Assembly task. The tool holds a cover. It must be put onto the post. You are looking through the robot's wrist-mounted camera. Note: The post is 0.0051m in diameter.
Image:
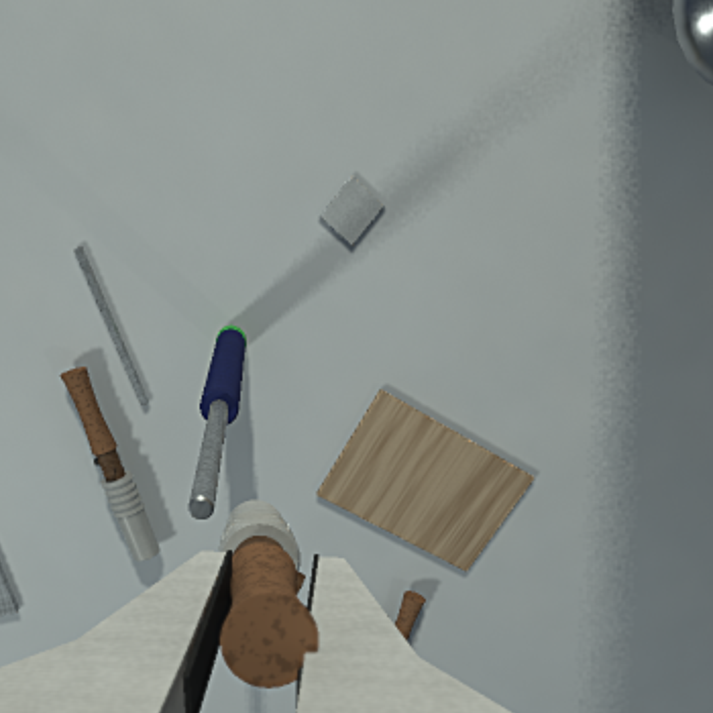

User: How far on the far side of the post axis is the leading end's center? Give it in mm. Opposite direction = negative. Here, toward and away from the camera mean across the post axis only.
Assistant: +2.2
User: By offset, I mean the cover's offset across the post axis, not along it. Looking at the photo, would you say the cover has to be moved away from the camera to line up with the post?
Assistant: No
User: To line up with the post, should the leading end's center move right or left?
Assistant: Left
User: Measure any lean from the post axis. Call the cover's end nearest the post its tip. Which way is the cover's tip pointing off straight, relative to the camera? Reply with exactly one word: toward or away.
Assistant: away
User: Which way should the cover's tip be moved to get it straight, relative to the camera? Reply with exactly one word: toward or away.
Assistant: toward
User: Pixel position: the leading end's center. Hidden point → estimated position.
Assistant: (255, 529)
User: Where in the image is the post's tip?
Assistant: (200, 509)
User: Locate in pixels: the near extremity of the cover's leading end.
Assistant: (258, 500)
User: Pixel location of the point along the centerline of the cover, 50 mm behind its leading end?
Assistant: (262, 581)
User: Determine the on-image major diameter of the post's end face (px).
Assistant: 21 px
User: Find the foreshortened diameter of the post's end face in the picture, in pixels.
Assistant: 18 px
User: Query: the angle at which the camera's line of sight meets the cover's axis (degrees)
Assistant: 8 deg
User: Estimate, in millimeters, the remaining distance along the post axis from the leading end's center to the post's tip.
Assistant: 1.8 mm
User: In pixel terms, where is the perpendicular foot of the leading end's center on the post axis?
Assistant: (200, 512)
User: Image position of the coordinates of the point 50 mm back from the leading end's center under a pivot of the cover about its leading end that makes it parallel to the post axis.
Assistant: (251, 677)
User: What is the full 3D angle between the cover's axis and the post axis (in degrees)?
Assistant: 17 deg
